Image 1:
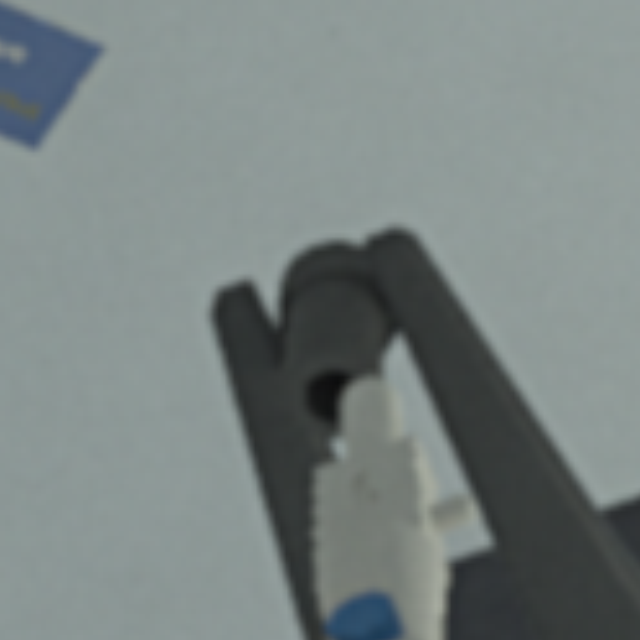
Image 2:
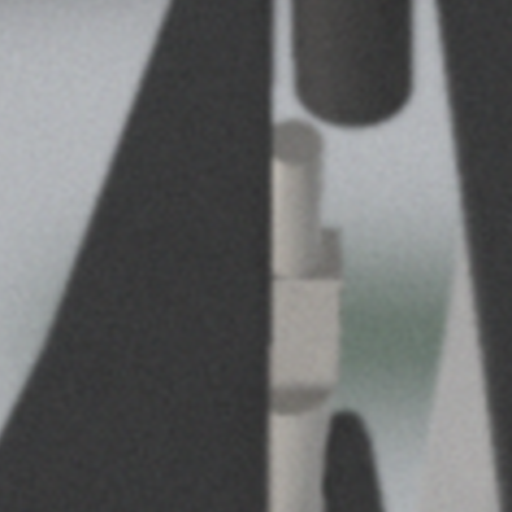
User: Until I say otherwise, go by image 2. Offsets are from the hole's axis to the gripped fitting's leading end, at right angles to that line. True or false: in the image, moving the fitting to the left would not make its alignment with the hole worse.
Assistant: False
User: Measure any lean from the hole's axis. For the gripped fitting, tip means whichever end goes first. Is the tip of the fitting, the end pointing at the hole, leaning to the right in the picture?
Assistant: Yes
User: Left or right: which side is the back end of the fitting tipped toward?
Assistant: Left
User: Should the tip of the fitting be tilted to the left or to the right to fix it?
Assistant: The tip should be tilted to the left.
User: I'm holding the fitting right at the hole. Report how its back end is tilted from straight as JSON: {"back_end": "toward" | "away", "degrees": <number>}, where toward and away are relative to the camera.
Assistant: {"back_end": "away", "degrees": 2}
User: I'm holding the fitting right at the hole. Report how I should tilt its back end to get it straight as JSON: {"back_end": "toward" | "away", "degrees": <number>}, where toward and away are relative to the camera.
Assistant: {"back_end": "toward", "degrees": 2}
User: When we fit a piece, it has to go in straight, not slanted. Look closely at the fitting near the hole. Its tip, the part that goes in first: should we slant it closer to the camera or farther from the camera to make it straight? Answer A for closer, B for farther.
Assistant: B
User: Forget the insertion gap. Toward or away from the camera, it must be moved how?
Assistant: Toward the camera
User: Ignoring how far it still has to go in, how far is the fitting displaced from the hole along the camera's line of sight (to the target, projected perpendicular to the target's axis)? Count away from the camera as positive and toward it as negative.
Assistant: +2.8 mm
